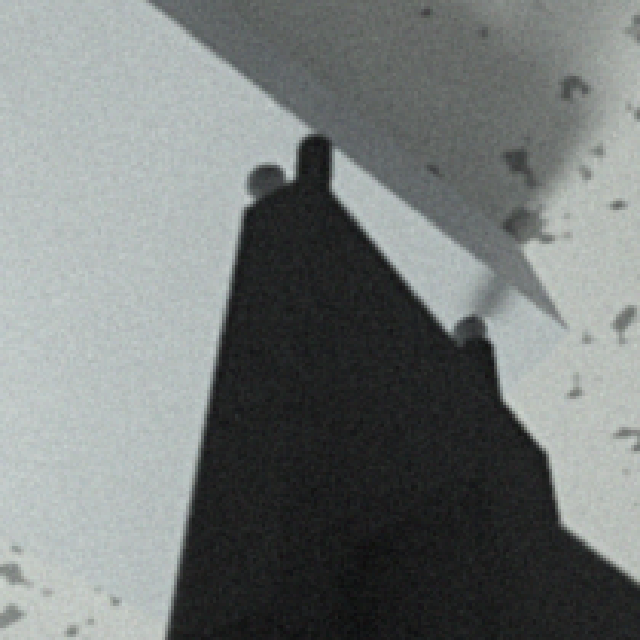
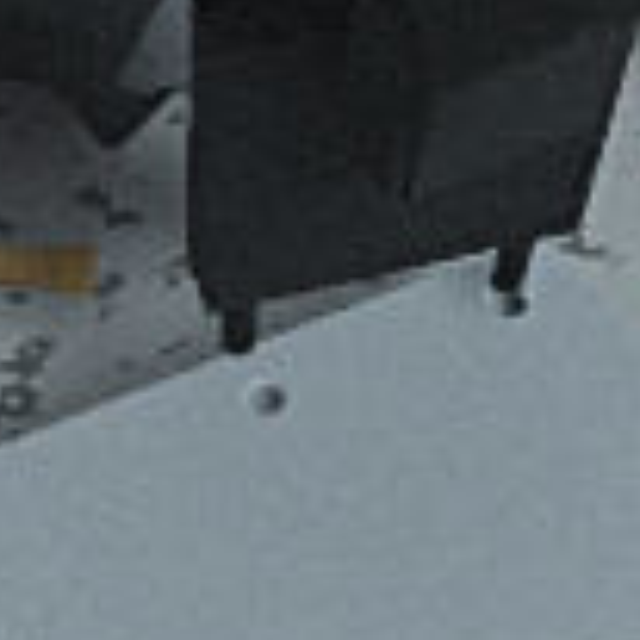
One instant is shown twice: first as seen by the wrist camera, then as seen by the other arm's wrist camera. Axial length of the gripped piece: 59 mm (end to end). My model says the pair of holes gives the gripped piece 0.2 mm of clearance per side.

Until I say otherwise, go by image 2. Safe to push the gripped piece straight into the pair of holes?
No. Tilt the gripped piece's tail end 2.4 degrees to the left and 10.7 degrees further from the camera, pivoting on its leading end. Roll it 11.8 degrees anticlockwise, as seen from its tail end. Move the gripped piece 2 mm to the right and 3 mm nearer to the camera. Then push it straight in.
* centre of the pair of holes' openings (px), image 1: [374, 261]
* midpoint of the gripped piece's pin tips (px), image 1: [399, 251]
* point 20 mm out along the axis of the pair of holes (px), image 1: [410, 370]
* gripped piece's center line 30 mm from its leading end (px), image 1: [410, 459]
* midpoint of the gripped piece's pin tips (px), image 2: [374, 312]
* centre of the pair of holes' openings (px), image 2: [389, 347]
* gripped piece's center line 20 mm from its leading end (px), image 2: [389, 213]
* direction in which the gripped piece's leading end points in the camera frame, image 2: [-0.07, 0.43, 0.90]
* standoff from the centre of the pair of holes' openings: 3 mm
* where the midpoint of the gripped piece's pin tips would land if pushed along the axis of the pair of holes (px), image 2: [373, 327]
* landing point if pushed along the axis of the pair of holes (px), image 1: [395, 239]
